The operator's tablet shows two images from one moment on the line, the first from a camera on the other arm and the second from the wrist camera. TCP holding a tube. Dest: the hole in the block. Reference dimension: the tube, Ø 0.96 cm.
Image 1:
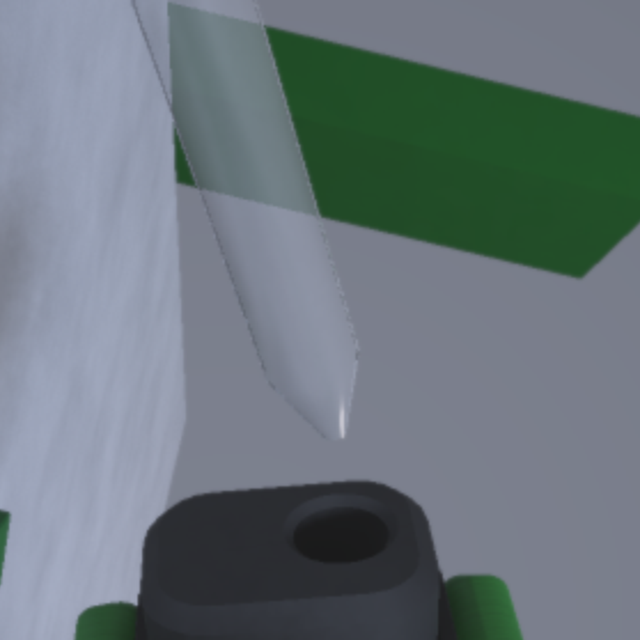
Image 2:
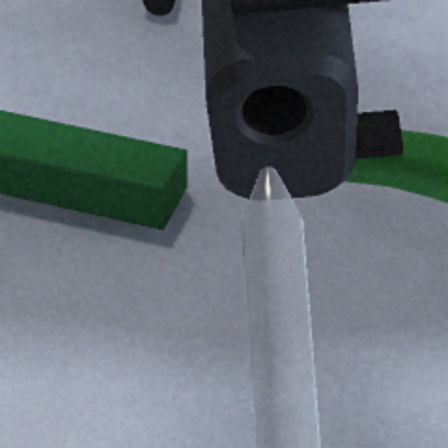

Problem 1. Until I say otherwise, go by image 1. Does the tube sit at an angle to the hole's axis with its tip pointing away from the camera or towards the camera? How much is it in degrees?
Away, 0.7°
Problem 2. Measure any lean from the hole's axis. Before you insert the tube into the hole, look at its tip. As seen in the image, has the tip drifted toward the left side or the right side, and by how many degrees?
The right side, 13.3 degrees
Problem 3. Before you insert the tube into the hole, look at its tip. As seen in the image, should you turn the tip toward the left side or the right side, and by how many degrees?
The left side, 13.3 degrees
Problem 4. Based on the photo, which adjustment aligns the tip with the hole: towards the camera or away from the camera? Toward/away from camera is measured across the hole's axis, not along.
Towards
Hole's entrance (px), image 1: (340, 527)
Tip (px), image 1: (335, 434)
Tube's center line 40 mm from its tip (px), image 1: (206, 41)
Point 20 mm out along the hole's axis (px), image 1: (333, 363)
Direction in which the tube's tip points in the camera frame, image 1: [0.32, 0.71, 0.63]
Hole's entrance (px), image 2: (274, 116)
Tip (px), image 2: (268, 170)
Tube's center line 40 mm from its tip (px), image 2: (286, 420)
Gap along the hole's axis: 11 mm
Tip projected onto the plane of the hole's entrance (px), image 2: (264, 117)
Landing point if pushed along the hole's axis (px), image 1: (338, 518)
